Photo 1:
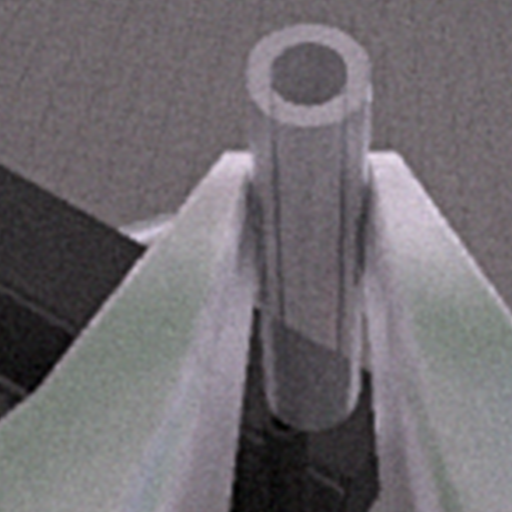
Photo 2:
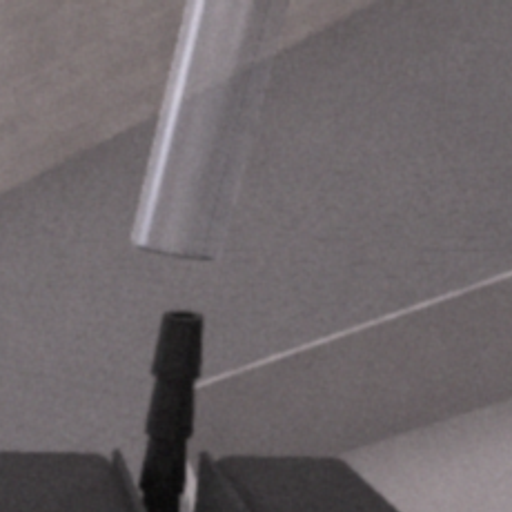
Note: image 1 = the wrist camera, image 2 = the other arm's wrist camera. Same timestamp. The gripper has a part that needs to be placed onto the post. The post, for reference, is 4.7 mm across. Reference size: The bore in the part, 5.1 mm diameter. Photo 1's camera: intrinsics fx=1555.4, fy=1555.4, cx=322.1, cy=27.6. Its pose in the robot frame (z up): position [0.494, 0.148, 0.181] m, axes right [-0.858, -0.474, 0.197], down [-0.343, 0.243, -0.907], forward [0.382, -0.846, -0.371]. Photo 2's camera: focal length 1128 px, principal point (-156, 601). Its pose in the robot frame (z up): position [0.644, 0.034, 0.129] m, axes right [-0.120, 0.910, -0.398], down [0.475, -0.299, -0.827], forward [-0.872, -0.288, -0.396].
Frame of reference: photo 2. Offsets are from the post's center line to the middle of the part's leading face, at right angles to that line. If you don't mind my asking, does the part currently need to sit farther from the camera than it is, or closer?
closer
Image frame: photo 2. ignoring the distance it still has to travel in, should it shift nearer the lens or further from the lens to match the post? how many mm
nearer the lens, 2 mm
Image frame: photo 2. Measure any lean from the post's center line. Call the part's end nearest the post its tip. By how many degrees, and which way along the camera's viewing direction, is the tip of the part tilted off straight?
6.4° toward the camera
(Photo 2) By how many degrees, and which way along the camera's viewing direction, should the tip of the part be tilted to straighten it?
6.4° away from the camera
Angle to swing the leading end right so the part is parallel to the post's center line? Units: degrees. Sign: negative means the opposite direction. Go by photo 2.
7.7
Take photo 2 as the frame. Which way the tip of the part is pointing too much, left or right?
It points too much to the left.
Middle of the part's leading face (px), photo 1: (312, 388)
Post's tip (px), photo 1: (284, 420)
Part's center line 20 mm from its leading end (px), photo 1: (310, 274)
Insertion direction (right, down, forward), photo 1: [0.00, 0.75, 0.67]
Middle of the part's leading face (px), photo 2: (174, 252)
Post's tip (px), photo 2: (183, 315)
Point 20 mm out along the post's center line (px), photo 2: (212, 76)
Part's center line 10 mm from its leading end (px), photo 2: (203, 135)
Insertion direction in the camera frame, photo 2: [0.02, 0.88, 0.48]
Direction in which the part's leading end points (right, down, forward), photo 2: [-0.14, 0.90, 0.41]
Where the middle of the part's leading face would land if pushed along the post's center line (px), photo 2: (167, 309)
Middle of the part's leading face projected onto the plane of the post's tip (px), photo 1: (312, 422)
